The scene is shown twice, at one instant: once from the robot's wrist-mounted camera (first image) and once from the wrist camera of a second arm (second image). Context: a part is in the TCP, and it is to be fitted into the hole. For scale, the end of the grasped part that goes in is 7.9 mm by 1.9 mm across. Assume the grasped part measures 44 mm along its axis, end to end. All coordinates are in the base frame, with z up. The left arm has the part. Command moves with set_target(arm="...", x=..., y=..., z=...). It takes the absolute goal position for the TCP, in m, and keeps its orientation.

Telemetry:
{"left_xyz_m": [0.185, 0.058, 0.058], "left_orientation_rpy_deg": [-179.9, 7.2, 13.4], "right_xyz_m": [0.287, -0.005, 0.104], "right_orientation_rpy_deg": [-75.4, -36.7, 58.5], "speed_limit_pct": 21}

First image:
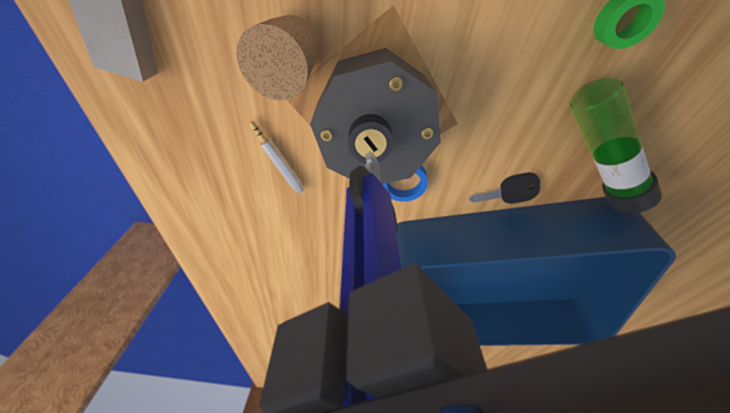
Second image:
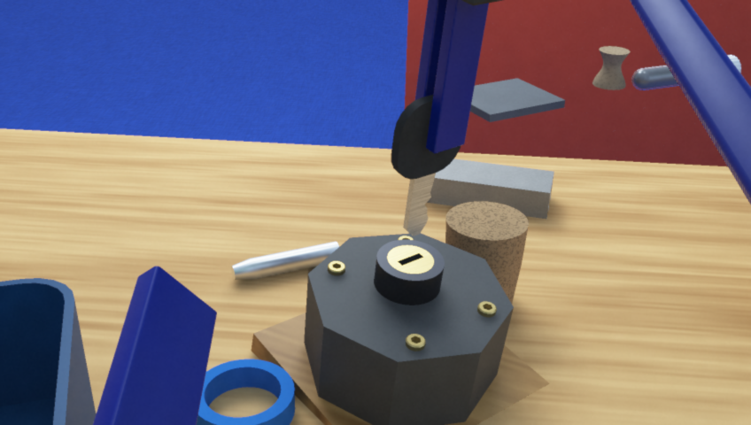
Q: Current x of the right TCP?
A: 0.287 m

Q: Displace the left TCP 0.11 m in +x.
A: set_target(arm="left", x=0.295, y=0.058, z=0.058)
